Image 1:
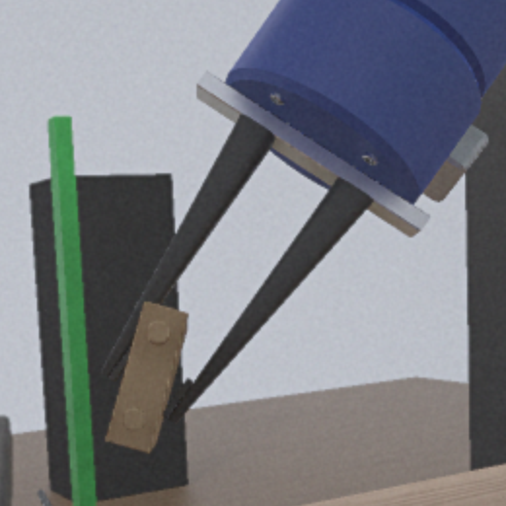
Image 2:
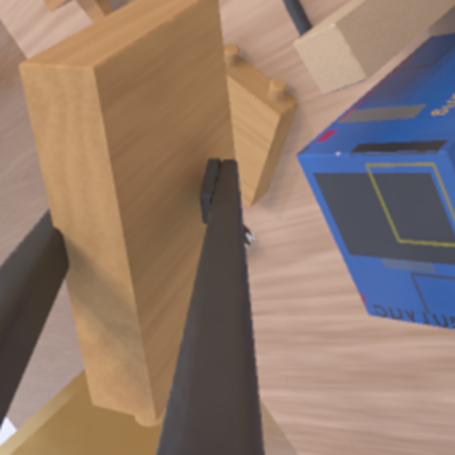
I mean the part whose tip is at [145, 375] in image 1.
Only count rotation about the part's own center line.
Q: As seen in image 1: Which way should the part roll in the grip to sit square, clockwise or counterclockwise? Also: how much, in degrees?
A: Clockwise, 19°
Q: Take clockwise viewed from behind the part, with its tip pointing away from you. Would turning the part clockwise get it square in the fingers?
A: No
